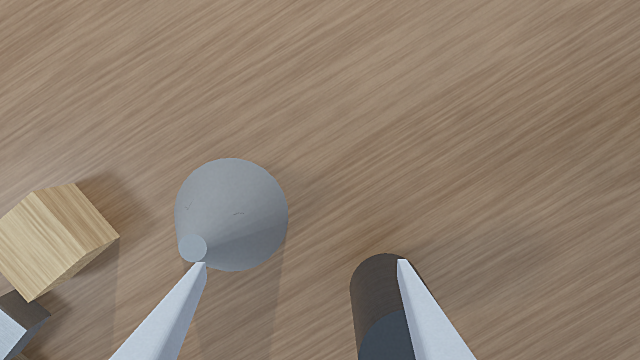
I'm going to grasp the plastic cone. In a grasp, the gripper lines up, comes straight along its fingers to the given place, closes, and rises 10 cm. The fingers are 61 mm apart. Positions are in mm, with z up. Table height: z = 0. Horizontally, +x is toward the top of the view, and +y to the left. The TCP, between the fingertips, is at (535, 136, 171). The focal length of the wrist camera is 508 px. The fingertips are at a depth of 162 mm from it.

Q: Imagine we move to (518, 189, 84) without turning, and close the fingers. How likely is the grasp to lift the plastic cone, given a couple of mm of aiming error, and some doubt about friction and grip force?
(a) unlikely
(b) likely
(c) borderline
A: c
